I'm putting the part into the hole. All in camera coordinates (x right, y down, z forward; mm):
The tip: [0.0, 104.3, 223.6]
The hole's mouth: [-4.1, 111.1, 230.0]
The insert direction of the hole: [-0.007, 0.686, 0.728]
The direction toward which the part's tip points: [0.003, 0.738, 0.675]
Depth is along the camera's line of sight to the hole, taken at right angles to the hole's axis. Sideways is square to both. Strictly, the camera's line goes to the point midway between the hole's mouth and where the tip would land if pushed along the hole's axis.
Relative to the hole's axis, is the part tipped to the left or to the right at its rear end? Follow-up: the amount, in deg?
left, 1°

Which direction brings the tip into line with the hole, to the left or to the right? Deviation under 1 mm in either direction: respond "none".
left

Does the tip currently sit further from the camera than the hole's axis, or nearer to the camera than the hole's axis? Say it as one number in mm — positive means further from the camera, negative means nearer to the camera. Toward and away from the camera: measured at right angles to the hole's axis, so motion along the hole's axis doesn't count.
0.6

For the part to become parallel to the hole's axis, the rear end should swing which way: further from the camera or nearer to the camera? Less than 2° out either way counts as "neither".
nearer
